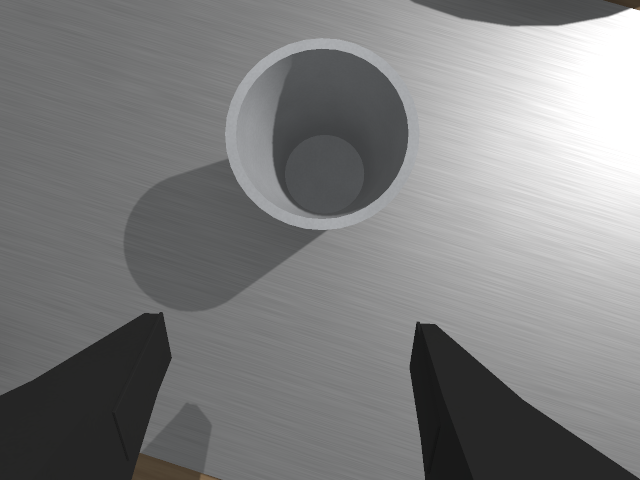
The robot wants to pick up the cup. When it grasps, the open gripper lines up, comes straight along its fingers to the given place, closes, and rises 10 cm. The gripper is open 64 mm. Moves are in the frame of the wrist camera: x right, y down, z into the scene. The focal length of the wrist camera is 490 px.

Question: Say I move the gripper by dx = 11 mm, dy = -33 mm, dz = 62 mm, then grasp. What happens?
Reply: A finger catches its edge, and pushes it aside.
